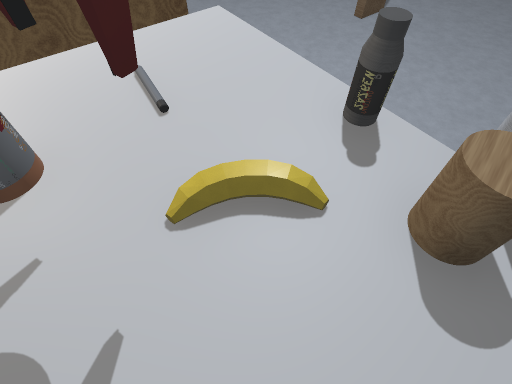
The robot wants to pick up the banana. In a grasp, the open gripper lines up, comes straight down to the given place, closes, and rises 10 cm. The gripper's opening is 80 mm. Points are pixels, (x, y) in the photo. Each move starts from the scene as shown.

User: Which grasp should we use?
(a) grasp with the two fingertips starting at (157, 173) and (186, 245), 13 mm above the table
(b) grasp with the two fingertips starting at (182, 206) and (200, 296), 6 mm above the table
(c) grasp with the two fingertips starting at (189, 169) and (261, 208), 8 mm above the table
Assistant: (c)

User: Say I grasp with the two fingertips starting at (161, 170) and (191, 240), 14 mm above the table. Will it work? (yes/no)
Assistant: no

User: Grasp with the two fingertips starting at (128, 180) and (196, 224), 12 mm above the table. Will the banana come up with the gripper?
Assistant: No

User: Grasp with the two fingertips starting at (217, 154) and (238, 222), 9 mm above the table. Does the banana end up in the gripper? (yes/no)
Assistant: yes
